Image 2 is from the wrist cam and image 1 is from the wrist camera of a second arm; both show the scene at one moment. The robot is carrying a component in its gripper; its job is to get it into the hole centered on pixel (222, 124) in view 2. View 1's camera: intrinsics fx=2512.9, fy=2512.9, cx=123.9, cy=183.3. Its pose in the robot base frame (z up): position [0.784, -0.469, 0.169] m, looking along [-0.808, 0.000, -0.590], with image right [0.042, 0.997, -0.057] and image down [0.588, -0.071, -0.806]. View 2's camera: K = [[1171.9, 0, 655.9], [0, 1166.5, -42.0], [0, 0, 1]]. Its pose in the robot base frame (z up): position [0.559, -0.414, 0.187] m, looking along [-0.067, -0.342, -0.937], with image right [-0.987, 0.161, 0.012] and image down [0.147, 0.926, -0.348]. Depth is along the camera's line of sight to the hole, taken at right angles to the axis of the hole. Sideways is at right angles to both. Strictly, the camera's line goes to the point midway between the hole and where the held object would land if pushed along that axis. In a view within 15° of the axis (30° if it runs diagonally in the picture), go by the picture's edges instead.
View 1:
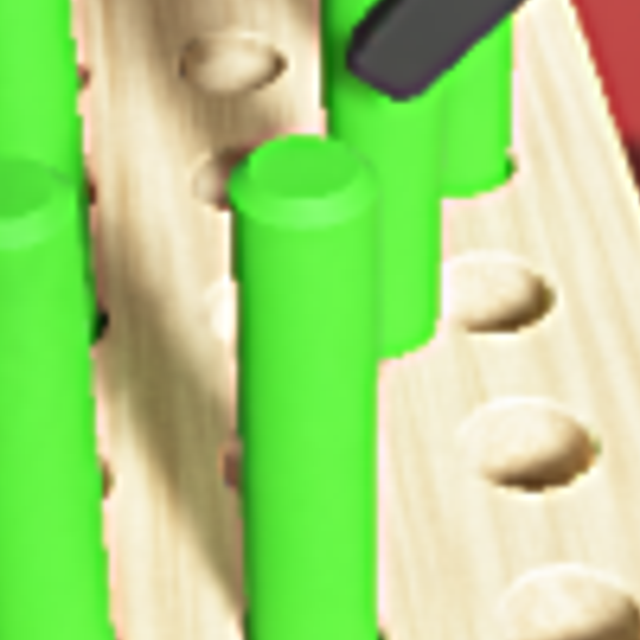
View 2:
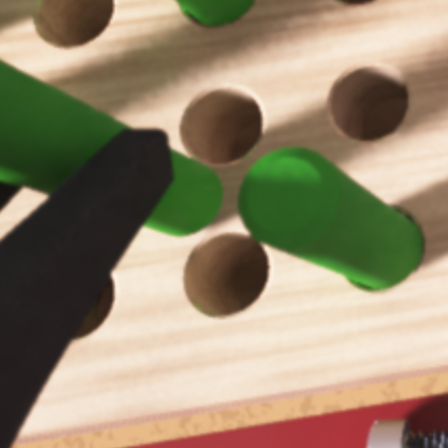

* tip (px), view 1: (381, 333)
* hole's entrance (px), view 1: (266, 308)
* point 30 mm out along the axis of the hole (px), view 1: (257, 23)
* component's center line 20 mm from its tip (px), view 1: (382, 146)
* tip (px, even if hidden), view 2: (188, 200)
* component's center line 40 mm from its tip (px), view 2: (45, 140)
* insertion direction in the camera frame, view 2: [-0.01, 0.35, 0.94]
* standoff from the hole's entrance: 0.1 mm
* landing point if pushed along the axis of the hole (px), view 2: (188, 200)
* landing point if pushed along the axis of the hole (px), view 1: (381, 334)
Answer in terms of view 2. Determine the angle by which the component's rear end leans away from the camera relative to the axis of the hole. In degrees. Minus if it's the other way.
0
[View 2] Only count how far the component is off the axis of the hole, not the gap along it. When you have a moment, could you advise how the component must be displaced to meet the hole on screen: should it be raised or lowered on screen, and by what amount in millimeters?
Raised, 10.7 mm
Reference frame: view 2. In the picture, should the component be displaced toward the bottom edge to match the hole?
No
